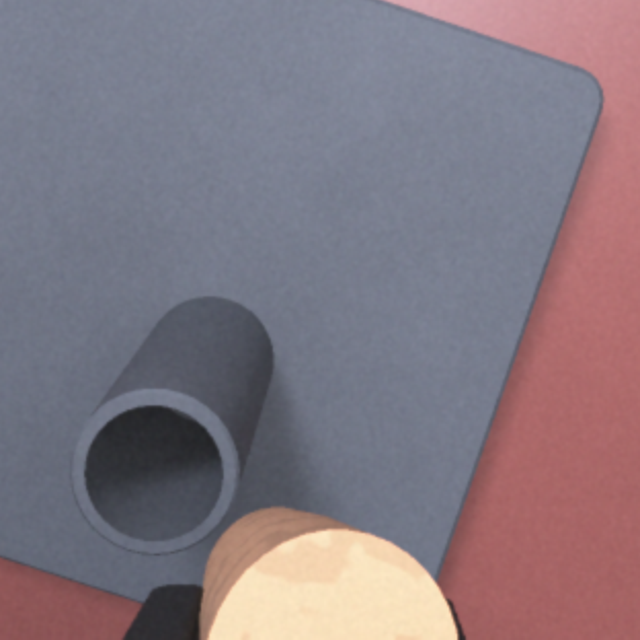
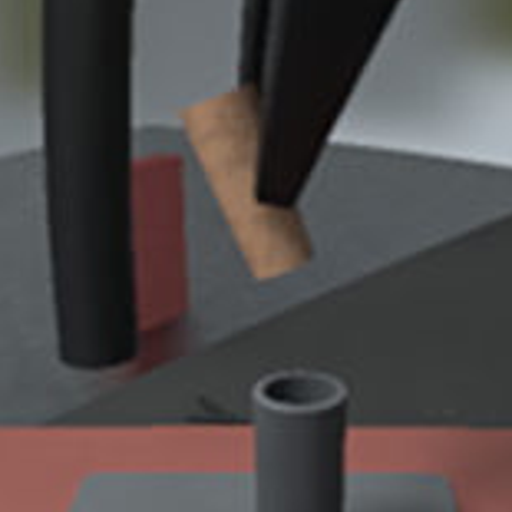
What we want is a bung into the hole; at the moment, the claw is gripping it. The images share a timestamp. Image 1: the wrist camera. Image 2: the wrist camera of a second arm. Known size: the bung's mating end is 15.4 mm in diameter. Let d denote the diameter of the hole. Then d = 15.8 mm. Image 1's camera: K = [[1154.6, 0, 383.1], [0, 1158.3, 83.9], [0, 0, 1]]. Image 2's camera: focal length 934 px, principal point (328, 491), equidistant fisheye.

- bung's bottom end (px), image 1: (275, 582)
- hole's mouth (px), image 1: (153, 473)
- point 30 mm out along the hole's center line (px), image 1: (86, 609)
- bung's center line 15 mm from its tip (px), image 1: (292, 608)
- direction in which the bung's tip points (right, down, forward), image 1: [-0.19, 0.27, 0.95]
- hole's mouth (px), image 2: (300, 389)
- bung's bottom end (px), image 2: (284, 265)
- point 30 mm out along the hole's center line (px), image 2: (300, 248)
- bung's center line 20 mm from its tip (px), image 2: (249, 178)
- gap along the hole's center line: 22.0 mm
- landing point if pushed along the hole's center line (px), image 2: (285, 361)
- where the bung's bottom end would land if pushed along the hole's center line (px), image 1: (292, 487)
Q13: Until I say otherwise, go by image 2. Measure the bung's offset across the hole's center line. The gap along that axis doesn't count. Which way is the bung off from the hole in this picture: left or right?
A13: left
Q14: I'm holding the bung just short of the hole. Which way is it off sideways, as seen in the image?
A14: Left.
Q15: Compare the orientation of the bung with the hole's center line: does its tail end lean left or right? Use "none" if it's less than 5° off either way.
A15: left
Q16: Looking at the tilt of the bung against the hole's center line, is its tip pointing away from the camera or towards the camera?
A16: towards
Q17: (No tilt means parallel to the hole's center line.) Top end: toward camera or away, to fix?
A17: toward
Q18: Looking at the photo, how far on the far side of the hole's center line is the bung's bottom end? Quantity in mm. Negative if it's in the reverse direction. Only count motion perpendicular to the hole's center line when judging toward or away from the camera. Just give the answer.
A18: 15.5
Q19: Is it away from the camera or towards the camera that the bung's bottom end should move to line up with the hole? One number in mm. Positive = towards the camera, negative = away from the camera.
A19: 15.5
